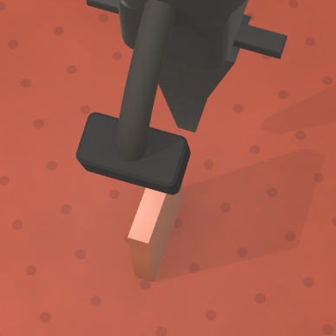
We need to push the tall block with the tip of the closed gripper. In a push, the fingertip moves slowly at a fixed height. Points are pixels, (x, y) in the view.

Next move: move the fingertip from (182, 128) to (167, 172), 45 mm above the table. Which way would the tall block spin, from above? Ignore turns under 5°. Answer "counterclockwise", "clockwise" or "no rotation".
no rotation
